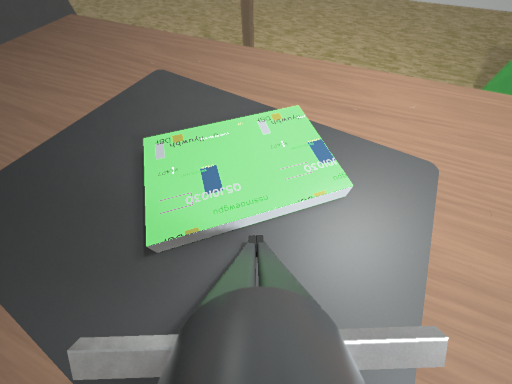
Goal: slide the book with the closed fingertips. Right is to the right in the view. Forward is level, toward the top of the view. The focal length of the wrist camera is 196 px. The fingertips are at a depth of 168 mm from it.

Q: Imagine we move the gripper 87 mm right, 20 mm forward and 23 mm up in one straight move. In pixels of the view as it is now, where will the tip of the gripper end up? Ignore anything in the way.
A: (363, 208)

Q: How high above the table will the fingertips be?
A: 31 mm

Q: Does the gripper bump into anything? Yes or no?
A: No

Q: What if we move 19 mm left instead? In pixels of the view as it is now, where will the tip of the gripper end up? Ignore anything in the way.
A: (233, 241)

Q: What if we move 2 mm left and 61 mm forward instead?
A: (254, 182)

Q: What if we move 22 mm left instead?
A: (230, 241)
